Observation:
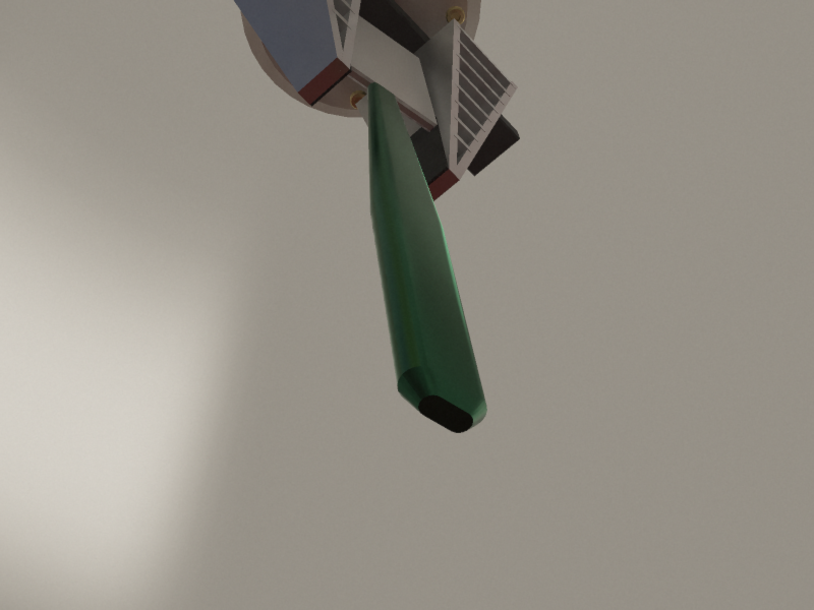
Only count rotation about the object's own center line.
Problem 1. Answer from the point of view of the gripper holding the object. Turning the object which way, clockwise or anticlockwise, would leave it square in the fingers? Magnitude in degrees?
10° anticlockwise
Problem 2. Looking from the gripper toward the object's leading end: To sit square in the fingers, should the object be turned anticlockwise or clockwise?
Anticlockwise
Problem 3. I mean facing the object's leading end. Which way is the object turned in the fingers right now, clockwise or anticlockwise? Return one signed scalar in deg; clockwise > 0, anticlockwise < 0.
-10
